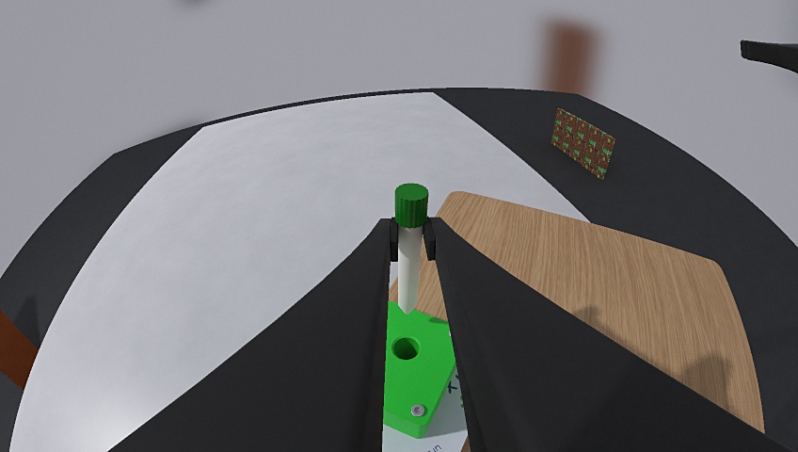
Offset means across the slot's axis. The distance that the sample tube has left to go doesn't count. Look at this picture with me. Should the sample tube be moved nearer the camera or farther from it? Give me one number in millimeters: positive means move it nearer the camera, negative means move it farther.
+13.0 mm
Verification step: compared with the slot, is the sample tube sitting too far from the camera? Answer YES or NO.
YES
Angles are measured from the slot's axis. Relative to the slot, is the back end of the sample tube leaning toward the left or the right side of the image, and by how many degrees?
Toward the right side, 2.1 degrees
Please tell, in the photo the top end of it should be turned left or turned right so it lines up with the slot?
left
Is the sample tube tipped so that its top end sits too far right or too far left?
right
